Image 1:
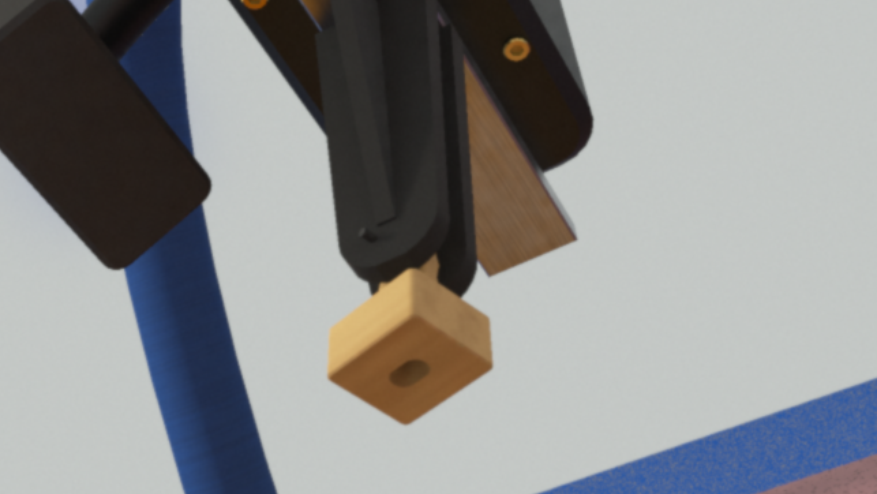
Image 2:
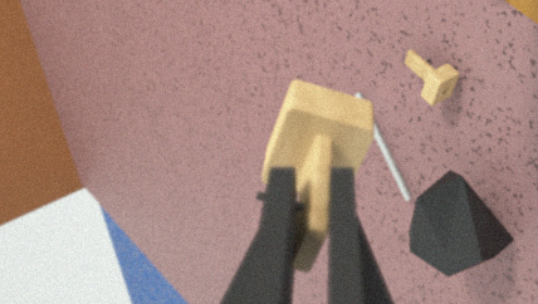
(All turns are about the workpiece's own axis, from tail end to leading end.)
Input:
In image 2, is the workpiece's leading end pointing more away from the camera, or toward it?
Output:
away

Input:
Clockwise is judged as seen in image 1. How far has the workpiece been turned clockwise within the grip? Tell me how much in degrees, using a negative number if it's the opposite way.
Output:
-19

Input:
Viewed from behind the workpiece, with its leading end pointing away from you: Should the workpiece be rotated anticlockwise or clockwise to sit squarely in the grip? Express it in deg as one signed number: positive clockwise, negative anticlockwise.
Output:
-19

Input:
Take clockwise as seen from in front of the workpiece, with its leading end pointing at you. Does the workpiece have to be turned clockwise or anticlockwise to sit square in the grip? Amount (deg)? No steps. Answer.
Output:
19 degrees clockwise
